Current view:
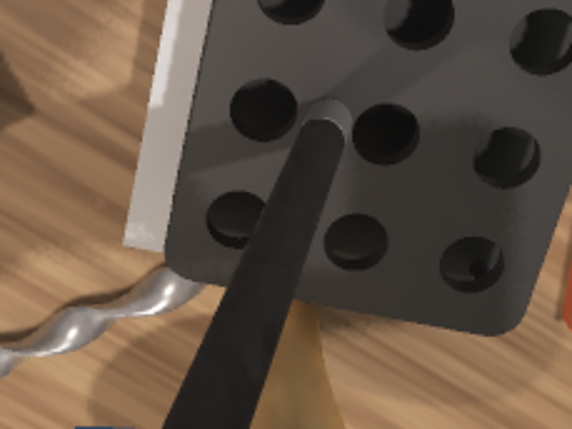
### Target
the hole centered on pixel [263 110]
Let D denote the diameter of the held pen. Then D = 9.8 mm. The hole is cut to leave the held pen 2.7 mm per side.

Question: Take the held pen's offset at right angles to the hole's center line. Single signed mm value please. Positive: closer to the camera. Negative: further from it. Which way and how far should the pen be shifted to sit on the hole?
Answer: 3.1
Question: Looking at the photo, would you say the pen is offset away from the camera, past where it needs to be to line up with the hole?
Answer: Yes
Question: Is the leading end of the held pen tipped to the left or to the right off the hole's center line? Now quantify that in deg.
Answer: right, 12°
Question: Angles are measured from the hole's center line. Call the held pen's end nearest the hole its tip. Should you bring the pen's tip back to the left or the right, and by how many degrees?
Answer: The left, 12°
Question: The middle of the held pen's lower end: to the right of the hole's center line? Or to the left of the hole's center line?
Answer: right
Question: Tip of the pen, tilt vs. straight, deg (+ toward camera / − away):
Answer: -3°
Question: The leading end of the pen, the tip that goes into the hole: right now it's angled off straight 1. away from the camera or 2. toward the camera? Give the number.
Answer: 1
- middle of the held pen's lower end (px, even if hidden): (330, 118)
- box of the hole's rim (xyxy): [229, 78, 297, 141]
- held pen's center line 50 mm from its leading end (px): (291, 216)
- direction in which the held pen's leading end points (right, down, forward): [0.23, -0.32, 0.92]
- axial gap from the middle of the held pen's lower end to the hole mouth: 0.9 mm
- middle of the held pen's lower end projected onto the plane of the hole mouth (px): (329, 116)
